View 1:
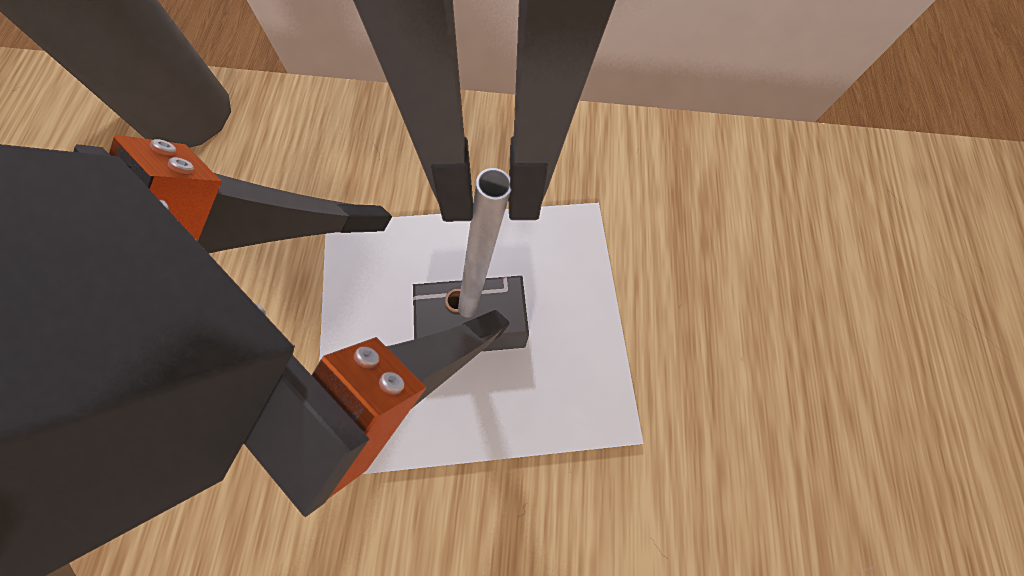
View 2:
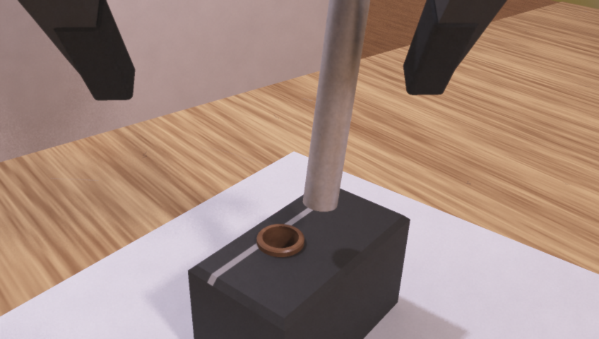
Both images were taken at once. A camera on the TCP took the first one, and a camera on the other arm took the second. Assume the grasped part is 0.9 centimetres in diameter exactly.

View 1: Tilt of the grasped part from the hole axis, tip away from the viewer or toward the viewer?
Away
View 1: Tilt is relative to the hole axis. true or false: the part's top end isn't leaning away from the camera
true
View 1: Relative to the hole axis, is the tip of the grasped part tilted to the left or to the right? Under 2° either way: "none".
Left
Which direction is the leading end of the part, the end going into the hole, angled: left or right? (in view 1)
left
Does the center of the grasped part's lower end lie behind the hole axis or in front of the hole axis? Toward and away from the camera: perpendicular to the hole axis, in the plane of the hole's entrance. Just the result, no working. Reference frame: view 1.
In front
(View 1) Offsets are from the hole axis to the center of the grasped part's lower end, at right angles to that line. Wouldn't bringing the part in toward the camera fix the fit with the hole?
No
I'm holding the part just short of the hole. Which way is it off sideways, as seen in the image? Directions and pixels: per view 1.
Right.
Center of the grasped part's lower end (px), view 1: [467, 308]
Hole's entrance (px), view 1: [457, 299]
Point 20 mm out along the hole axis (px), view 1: [453, 287]
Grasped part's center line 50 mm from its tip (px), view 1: [475, 272]
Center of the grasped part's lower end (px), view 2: [320, 202]
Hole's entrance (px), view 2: [280, 236]
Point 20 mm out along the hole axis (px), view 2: [281, 173]
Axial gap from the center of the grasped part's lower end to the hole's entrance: 12.0 mm
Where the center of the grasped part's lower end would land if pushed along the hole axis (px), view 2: [318, 240]
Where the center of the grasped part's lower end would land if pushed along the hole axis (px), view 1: [468, 315]
